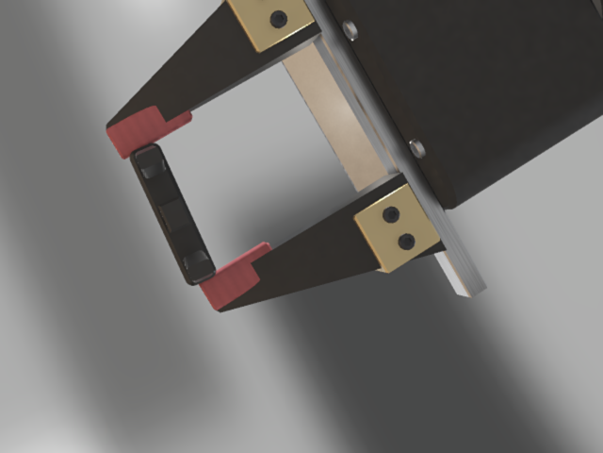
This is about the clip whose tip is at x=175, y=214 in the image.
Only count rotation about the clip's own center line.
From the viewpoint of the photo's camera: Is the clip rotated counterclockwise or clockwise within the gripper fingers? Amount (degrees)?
7° clockwise
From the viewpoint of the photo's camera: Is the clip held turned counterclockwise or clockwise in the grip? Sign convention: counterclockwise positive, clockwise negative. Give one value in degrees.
-7
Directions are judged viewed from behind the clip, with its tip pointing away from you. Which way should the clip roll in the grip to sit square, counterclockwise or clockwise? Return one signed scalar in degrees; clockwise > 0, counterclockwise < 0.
7
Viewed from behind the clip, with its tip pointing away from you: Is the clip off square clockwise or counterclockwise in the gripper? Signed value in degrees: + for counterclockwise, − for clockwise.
7
